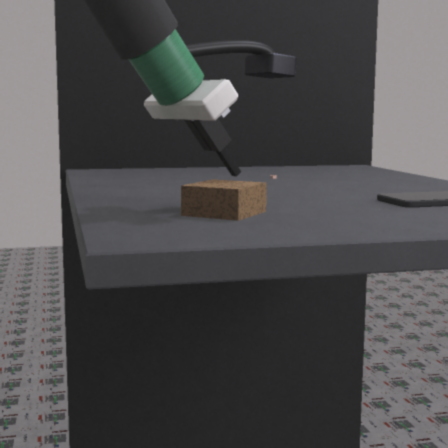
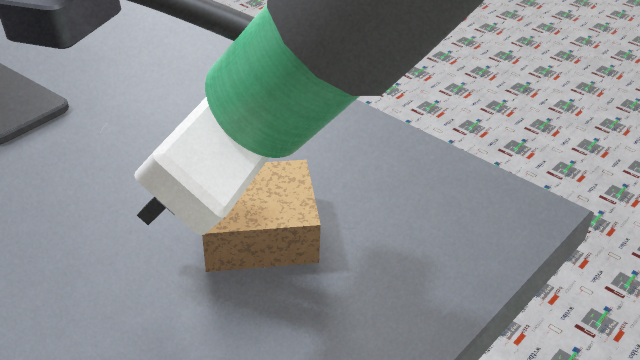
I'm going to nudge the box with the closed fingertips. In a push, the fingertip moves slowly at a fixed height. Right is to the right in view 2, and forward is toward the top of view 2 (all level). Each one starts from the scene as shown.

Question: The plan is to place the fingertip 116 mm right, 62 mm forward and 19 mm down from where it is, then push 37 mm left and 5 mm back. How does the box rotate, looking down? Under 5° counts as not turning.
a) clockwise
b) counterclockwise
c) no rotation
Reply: b

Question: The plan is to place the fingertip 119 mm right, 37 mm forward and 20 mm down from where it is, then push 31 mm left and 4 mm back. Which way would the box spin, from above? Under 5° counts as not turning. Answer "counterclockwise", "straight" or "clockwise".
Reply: straight

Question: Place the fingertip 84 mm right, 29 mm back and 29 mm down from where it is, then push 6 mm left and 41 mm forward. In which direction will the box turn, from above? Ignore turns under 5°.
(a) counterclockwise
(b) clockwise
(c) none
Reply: a

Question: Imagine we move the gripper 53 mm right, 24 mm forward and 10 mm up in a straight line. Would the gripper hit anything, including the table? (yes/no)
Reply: no

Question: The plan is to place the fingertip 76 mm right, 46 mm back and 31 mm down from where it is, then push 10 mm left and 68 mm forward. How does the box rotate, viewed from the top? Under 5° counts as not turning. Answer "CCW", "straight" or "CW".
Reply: straight

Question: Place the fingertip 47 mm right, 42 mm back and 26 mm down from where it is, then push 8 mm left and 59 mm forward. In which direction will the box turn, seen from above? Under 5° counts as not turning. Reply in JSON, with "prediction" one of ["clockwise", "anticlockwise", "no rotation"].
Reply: {"prediction": "clockwise"}
